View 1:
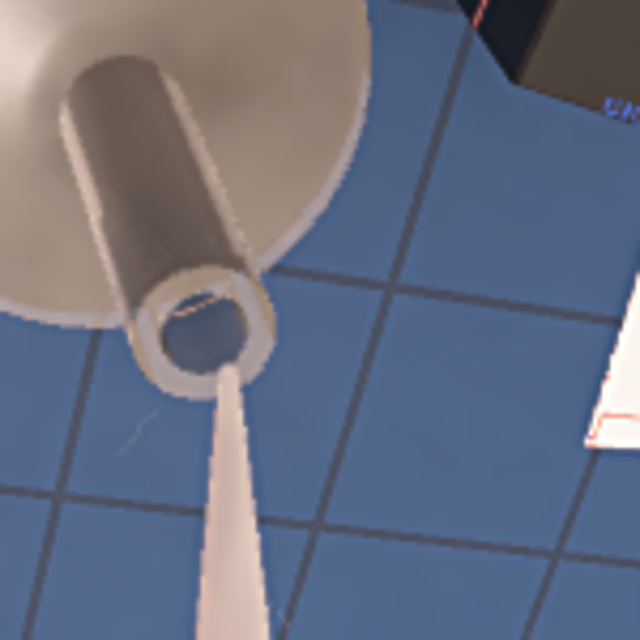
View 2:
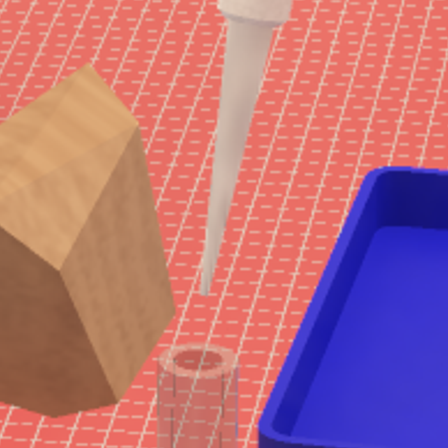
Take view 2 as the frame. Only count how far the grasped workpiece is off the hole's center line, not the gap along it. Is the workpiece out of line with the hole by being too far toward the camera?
Yes
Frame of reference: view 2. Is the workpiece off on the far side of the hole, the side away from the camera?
No
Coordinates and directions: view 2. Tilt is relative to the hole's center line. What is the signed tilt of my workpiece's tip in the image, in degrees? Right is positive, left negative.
-9°
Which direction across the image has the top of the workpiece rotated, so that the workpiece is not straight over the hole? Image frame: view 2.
Right
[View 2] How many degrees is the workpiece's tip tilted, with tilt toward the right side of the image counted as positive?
-9°
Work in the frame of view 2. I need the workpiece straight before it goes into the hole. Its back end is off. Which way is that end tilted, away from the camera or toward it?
Away from the camera.
